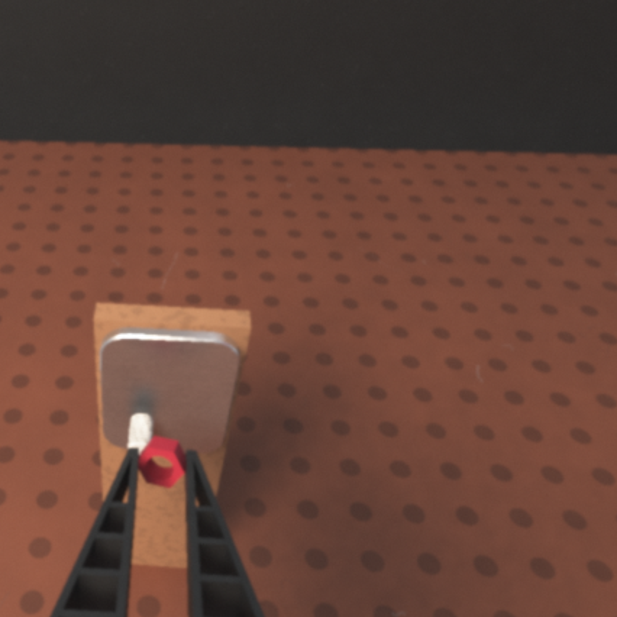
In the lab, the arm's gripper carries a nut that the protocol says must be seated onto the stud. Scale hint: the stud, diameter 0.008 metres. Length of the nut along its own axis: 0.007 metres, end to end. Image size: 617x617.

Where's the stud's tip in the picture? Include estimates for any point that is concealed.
[139, 450]
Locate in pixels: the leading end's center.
[164, 455]
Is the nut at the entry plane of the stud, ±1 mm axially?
no
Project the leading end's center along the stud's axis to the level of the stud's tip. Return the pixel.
[166, 425]
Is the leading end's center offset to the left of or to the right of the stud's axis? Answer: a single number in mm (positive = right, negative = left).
8.1
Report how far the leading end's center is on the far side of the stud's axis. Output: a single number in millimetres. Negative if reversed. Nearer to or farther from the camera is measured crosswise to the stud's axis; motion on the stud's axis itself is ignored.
-14.4
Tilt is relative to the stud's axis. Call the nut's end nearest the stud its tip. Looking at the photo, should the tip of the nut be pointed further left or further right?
It should be pointed further left.
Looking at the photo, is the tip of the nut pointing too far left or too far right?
It's pointing too far right.
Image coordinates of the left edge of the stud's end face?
[128, 449]
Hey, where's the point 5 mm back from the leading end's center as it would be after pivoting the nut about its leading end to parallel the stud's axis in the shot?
[164, 469]
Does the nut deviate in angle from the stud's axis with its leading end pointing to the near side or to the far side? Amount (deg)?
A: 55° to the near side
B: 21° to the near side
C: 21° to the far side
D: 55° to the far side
C
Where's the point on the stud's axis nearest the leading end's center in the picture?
[137, 479]
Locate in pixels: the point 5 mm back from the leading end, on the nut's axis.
[161, 464]
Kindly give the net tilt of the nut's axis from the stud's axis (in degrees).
24
